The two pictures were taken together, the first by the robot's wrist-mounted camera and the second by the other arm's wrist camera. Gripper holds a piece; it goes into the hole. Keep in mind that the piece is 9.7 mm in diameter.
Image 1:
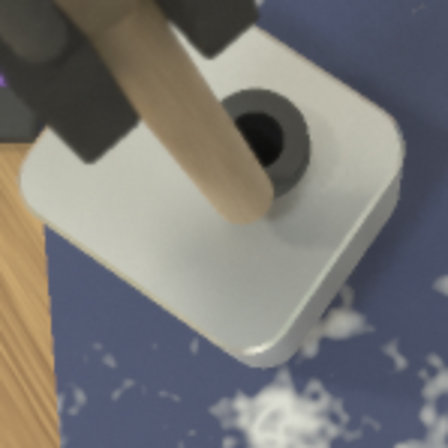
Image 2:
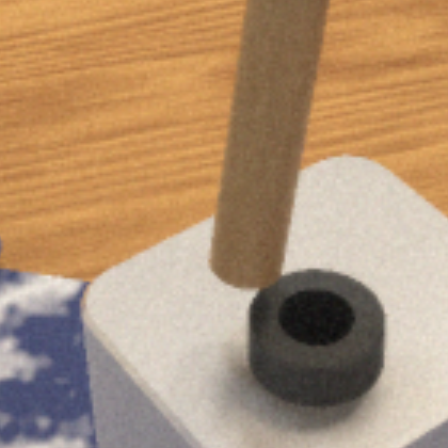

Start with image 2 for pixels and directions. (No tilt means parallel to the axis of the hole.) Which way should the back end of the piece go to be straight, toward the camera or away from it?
Toward the camera, by 5°.
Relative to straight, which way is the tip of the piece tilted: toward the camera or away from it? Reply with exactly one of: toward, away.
toward
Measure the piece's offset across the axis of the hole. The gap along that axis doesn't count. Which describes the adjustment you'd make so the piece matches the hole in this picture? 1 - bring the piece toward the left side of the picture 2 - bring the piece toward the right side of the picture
2
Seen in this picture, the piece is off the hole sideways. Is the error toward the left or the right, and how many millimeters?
Toward the left, 9.1 mm
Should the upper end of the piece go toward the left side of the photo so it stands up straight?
Yes
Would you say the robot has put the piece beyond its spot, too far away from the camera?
Yes
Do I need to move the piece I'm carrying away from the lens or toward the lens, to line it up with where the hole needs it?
I need to move it toward the lens.
